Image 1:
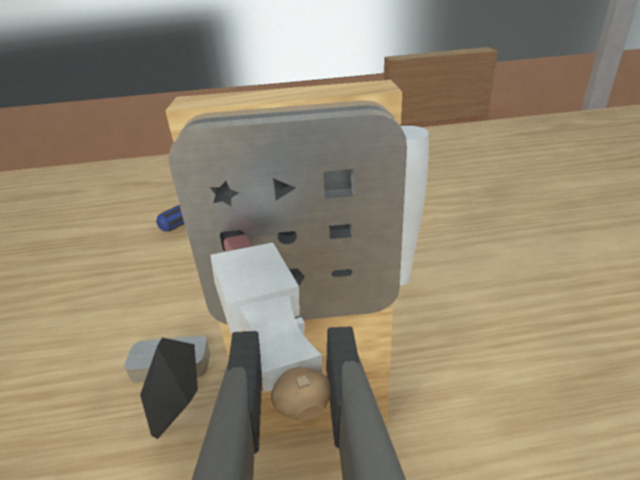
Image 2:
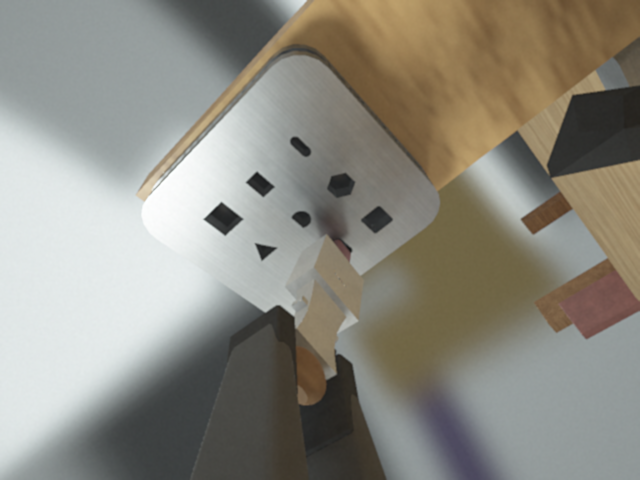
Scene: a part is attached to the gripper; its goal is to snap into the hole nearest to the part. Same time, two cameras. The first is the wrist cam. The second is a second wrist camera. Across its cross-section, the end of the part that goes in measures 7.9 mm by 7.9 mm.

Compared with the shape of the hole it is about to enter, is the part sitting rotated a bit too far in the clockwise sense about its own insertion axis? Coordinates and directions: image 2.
Yes
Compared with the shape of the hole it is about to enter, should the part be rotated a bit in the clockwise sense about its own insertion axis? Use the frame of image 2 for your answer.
No
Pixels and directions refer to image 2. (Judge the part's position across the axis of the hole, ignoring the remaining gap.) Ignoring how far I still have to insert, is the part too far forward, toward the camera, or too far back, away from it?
It's too far forward.
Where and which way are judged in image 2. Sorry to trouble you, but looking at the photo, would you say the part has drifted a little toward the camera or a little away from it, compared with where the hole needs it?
toward
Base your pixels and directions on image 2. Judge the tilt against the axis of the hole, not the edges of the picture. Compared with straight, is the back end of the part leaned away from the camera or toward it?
Toward the camera
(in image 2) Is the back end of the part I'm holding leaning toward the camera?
Yes.
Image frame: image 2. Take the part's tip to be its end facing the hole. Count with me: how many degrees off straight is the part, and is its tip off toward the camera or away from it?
14 degrees, away from the camera.
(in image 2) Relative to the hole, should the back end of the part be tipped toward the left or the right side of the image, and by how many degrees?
Toward the right side, 10 degrees
